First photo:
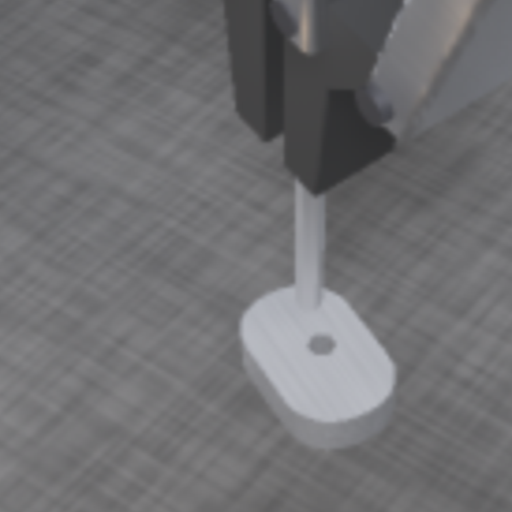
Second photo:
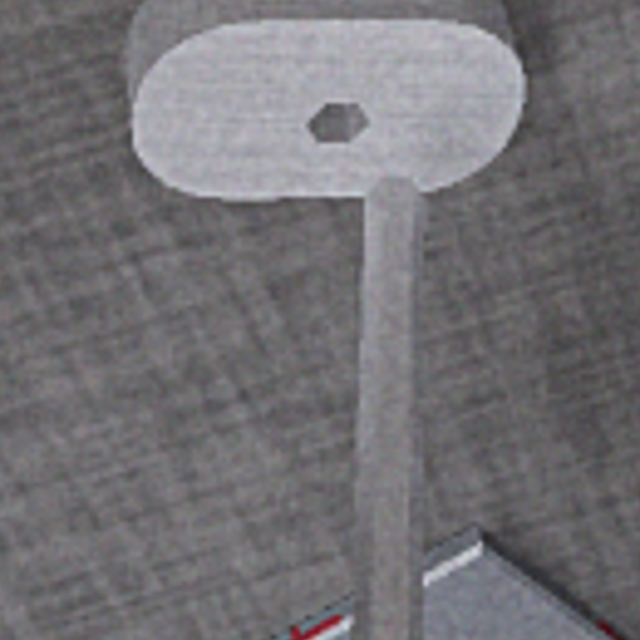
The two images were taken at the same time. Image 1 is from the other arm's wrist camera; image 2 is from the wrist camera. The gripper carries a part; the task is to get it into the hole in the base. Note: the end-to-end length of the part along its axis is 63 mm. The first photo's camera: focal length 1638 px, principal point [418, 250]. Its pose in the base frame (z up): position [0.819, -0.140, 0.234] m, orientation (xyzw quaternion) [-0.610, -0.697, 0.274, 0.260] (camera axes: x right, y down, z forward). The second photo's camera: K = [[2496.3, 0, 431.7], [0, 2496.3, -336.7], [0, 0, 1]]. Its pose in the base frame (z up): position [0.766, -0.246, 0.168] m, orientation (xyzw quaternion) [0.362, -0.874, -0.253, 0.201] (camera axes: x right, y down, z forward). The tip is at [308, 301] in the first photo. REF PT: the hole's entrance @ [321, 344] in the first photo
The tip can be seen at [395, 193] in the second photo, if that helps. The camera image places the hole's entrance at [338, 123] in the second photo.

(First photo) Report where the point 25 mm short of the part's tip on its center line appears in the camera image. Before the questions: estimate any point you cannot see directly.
[310, 206]
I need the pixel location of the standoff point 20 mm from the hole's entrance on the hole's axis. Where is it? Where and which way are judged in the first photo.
[319, 252]
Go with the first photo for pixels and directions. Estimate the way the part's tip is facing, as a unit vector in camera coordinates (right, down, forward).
[-0.06, 0.55, 0.84]
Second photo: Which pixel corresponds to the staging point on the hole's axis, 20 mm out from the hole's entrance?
[381, 350]
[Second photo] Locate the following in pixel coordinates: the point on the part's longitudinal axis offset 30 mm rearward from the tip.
[388, 548]
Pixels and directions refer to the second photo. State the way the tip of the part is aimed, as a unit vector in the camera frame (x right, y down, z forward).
[0.00, -0.51, 0.86]
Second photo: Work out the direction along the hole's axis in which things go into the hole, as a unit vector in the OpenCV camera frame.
[-0.17, -0.59, 0.79]
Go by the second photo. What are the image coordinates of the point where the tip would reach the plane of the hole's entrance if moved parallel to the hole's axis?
[379, 119]
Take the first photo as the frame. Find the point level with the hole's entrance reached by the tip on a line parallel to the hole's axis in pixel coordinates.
[309, 333]
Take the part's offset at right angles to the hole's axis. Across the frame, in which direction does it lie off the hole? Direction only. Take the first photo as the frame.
left
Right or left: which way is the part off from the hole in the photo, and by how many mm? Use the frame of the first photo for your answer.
Left, 2 mm
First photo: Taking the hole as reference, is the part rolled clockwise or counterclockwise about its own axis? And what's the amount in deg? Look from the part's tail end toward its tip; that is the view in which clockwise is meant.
counterclockwise, 2 degrees
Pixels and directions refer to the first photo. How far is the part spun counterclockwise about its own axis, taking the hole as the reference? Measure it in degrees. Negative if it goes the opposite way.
+2
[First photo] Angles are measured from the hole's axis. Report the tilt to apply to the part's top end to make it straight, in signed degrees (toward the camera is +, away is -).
-11°
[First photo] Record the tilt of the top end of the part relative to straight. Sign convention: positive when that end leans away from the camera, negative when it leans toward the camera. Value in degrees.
-11°
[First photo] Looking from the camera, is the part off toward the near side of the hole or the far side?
Far side
